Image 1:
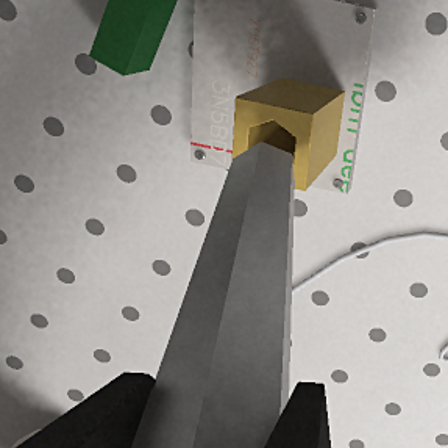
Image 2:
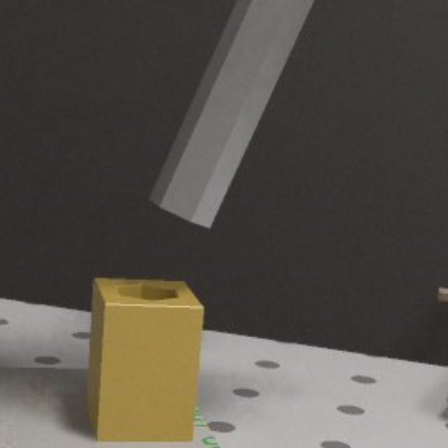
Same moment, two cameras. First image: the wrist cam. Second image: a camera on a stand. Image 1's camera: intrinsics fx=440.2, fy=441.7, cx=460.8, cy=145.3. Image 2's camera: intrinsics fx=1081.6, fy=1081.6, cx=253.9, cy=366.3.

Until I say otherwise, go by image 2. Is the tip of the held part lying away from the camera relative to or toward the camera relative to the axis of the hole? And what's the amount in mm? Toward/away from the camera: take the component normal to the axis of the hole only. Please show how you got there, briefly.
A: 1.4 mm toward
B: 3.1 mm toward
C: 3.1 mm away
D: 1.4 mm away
Image 2: tip at (179, 213), hole at (147, 291)
Image 1: tip at (264, 170), hole at (271, 145)
Let g be the gap along the axis, d the offset away from image 2's camera, and s the offset to the right in image 2
s ≈ 8.7 mm
In image 2 it looks 26.2 mm out along the axis: 0.97 g + 0.24 d = 26.2
In image 1 it looks 7.0 mm out along the axis: 0.51 g - 0.73 d - 0.47 s = 7.0
Solving: g = 26.2 mm, d = 3.1 mm
So: C

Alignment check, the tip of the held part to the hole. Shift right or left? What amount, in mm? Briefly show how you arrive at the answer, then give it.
Tip at (179, 213), hole at (147, 291)
Gap along the axis ≈ 26.3 mm
Pushed straight in, it lands at (173, 291)
Its miss has a component of 26.2 px right
Scale that way ≈ 3.02 px/mm
Offset = 26.2 / 3.02 = 8.7 mm
So: 8.7 mm left

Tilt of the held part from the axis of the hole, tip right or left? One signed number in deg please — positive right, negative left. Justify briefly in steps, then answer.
Tip at (179, 213)
50 mm back along its center line: (244, 70)
If it were straight, that would be at (191, 55)
The difference has a component of 53.8 px right
At about 3.17 px/mm, that's 53.8 / 3.17 = 17.0 mm
Its back end leans asin(17.0 / 50) = 20° that way, so its tip points left
So: -20

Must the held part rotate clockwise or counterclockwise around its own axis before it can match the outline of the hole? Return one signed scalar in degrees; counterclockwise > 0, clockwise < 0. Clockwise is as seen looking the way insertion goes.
-10

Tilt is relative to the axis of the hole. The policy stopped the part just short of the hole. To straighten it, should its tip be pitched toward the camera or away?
Its tip should be pitched away from the camera.

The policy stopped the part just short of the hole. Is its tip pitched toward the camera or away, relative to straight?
Its tip is pitched toward the camera.
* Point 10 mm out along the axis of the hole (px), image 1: (259, 153)
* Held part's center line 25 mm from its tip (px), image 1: (259, 204)
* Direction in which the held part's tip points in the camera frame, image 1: [-0.32, -0.36, 0.88]
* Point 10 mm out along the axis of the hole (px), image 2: (149, 262)
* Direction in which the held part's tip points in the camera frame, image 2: [-0.42, 0.89, 0.18]
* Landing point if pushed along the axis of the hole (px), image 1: (293, 147)

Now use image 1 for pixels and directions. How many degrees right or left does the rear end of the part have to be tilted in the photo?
20° left.

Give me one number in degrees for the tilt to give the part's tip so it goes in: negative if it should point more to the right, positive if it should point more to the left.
-20°
